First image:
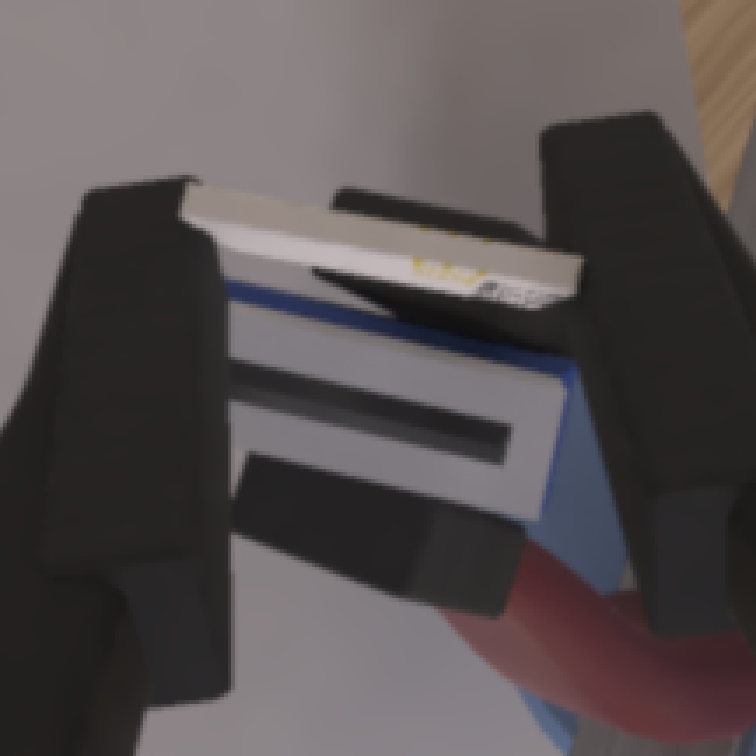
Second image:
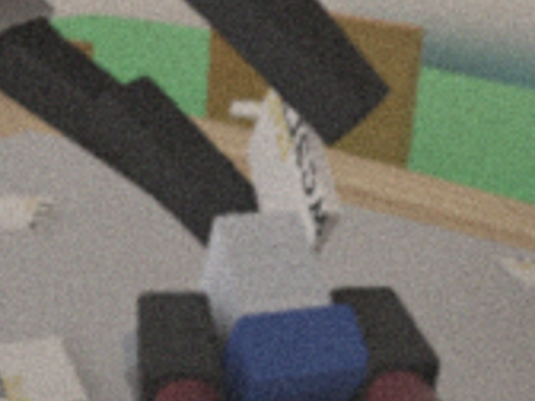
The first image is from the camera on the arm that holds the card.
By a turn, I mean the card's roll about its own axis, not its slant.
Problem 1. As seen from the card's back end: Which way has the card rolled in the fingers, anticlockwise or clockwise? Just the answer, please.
Clockwise
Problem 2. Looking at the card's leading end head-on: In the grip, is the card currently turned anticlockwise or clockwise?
Anticlockwise
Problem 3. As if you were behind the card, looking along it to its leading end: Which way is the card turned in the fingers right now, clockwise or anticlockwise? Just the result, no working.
Clockwise
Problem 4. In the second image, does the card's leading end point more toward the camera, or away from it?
Toward
